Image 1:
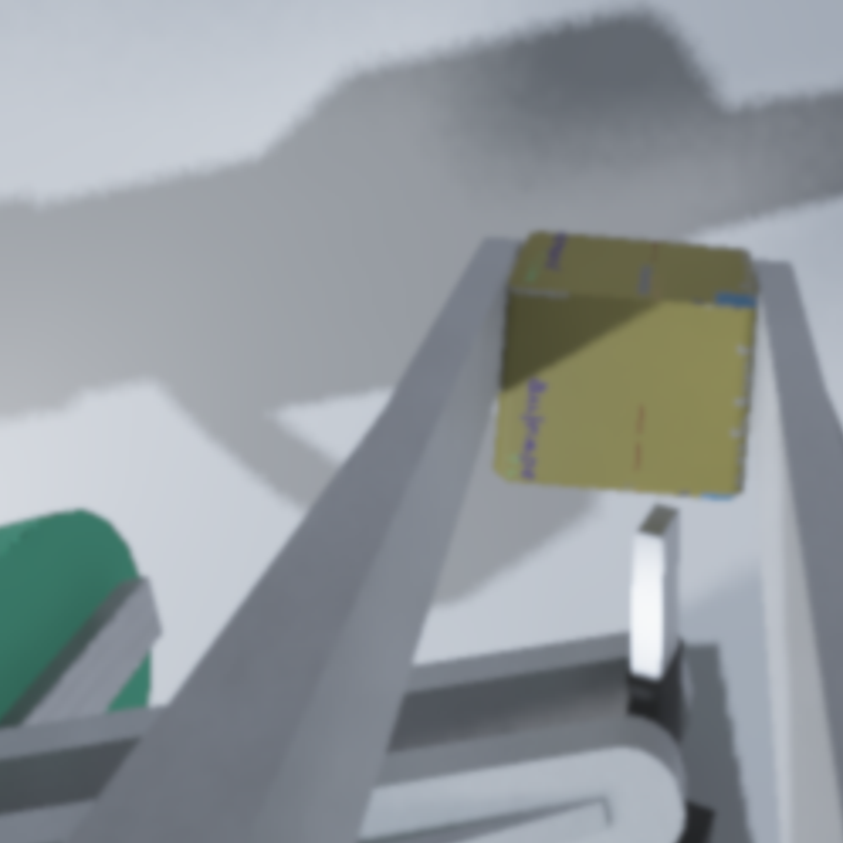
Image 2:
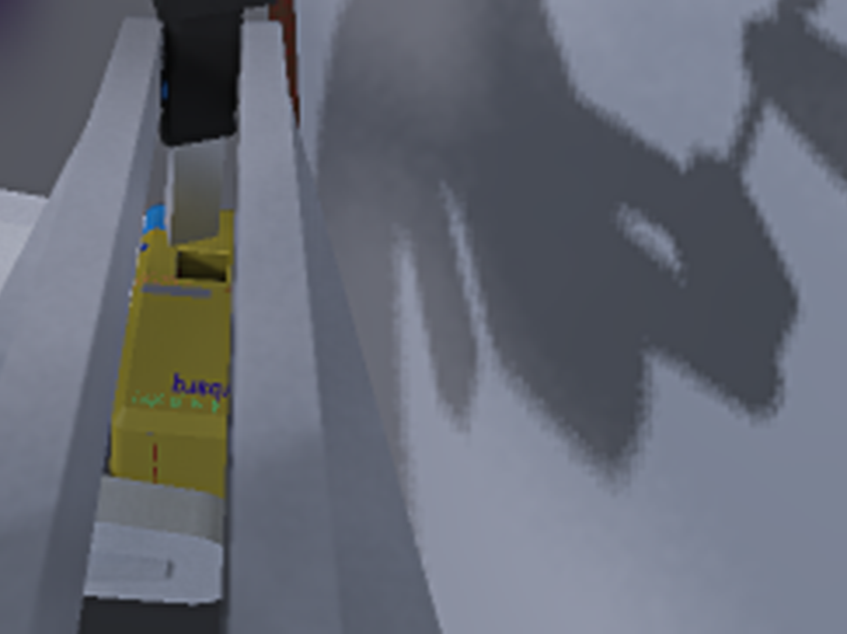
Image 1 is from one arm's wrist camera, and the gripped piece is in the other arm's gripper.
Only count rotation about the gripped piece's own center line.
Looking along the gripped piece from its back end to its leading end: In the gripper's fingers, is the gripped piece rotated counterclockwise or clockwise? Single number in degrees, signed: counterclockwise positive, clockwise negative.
+17

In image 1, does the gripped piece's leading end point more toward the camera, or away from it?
toward
